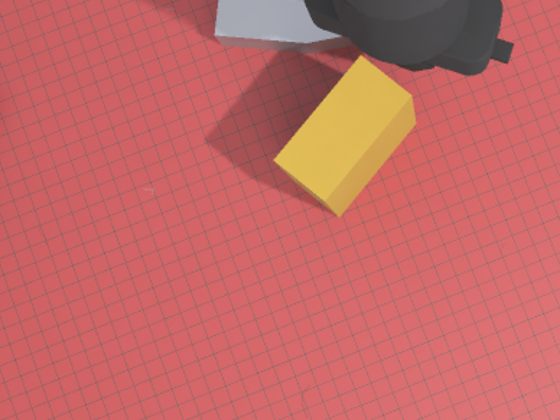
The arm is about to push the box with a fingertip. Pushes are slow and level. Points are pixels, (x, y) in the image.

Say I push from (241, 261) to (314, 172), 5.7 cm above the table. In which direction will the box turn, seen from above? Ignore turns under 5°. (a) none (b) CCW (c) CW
a
